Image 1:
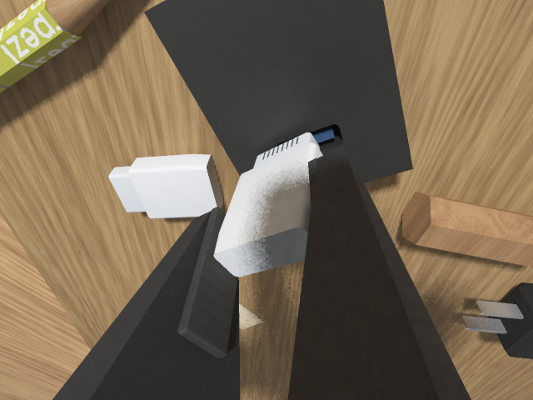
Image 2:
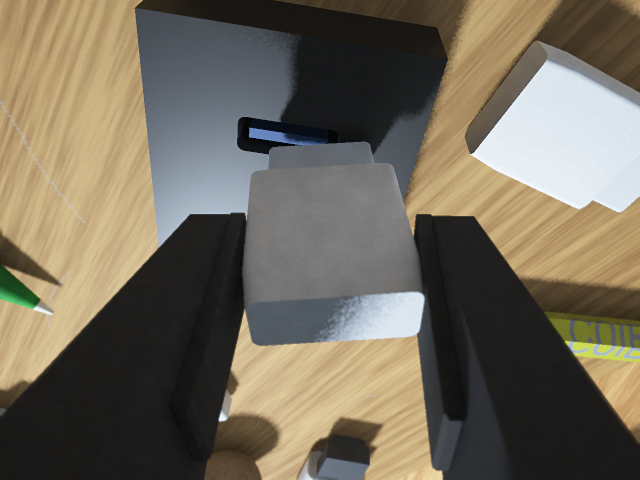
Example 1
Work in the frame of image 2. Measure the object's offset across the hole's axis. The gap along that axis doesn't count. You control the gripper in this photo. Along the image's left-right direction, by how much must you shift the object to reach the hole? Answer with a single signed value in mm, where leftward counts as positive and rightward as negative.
+6.0 mm
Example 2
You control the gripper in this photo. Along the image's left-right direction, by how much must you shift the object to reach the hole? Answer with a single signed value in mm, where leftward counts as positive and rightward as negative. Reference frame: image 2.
+6.0 mm
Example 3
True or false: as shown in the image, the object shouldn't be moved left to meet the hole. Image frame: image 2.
False
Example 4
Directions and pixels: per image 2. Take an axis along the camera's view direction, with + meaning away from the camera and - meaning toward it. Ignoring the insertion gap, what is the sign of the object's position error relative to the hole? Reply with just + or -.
+
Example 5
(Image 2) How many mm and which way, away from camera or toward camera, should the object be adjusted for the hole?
1.0 mm toward the camera.
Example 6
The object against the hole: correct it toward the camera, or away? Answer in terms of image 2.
toward the camera
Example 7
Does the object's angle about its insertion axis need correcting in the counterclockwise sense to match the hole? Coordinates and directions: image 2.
No.
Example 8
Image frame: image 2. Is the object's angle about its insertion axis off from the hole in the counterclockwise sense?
Yes.
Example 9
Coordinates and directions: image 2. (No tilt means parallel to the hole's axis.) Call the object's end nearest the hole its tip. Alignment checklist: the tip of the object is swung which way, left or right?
left
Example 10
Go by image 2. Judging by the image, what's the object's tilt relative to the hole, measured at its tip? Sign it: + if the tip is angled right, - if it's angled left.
-7°
